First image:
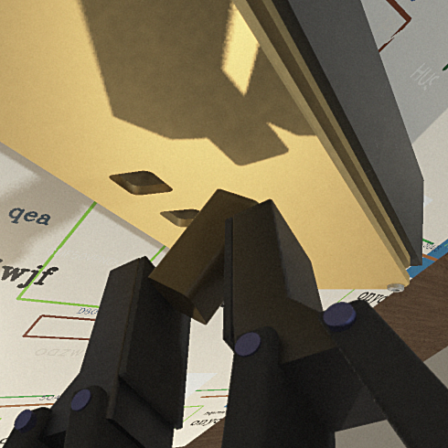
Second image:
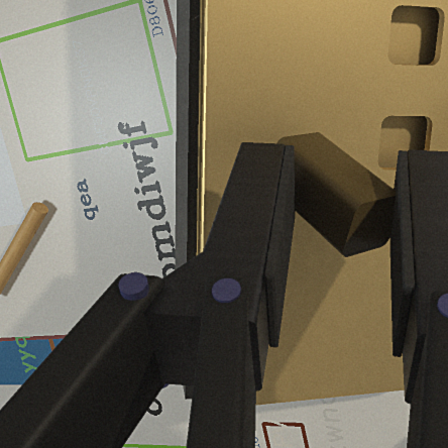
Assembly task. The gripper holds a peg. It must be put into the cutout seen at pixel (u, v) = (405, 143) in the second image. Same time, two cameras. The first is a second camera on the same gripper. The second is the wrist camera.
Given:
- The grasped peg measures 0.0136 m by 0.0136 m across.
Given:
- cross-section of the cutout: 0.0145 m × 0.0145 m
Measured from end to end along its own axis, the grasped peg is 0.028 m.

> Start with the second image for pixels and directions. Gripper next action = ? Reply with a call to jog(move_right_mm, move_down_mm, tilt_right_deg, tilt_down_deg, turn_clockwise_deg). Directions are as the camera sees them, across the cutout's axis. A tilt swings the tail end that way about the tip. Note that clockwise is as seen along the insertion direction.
jog(33.2, 0.2, -21, -19, -1)

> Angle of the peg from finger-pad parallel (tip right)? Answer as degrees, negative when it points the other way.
-41
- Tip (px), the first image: (244, 212)
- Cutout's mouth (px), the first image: (141, 183)
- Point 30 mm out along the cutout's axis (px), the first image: (125, 287)
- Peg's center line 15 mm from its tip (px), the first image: (209, 259)
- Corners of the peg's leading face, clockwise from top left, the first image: (214, 186), (260, 201), (274, 237), (230, 221)
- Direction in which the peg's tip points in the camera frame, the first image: [0.60, -0.76, 0.25]
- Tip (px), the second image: (295, 160)
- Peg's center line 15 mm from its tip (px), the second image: (334, 193)
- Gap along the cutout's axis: 12.0 mm
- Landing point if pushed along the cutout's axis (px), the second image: (282, 149)
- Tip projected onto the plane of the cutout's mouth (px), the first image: (249, 167)
